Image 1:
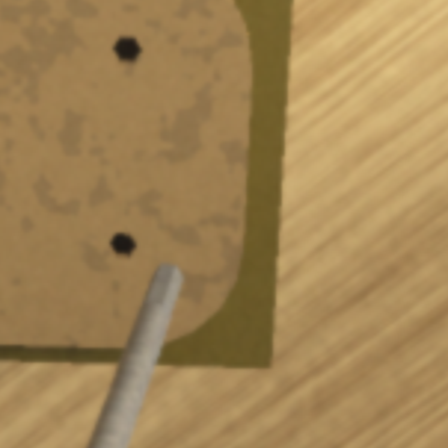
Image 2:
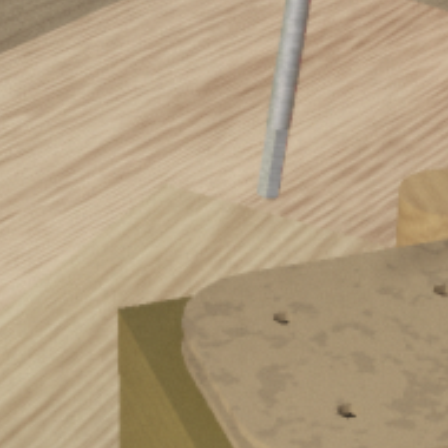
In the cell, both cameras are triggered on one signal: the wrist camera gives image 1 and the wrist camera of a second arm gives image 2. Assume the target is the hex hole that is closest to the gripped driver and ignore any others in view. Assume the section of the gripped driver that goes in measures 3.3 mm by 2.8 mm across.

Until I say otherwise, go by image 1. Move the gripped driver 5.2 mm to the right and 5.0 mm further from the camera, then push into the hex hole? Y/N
No. That move goes the wrong way. Tilt the gripped driver's rear end 9.1 degrees to the right and 3.9 degrees nearer to the camera, pivoting on its tip. Shift the gripped driver 5.2 mm to the left and 5.0 mm further from the camera. Then slide it straight in.
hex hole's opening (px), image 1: [122, 245]
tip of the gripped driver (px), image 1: [168, 275]
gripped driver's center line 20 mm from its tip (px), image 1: [137, 363]
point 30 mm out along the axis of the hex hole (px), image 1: [118, 344]
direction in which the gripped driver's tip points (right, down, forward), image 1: [0.23, -0.41, 0.88]
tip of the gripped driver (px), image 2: [267, 195]
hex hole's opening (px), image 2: [285, 317]
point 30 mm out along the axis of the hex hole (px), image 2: [290, 127]
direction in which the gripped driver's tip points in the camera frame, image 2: [-0.15, 0.93, 0.32]
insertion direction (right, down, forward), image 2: [-0.03, 0.90, 0.44]
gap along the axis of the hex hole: 23.2 mm
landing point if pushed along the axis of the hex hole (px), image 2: [263, 342]
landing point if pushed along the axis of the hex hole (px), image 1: [165, 206]
